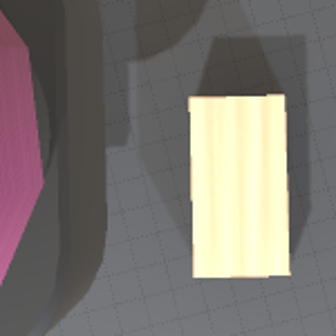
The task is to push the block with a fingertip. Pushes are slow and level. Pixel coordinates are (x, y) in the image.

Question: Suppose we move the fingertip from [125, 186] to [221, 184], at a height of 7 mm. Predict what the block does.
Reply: It slides along with almost no turn.
